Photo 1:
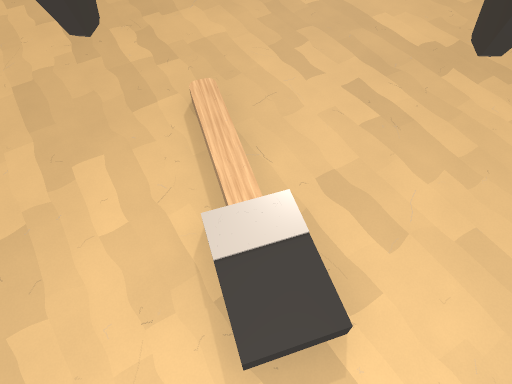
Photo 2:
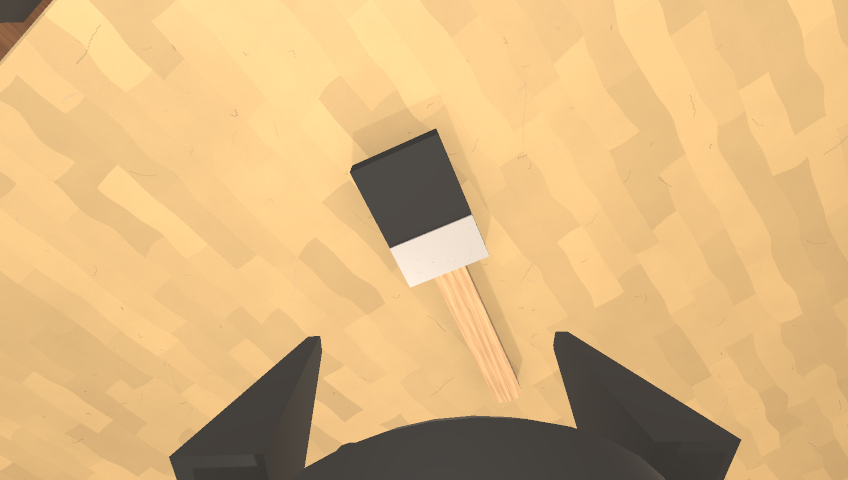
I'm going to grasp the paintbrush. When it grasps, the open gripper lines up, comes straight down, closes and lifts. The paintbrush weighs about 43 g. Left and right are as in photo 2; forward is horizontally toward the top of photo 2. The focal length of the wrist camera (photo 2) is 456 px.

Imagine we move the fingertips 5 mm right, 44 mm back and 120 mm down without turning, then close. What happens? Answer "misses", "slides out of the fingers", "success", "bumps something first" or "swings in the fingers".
success
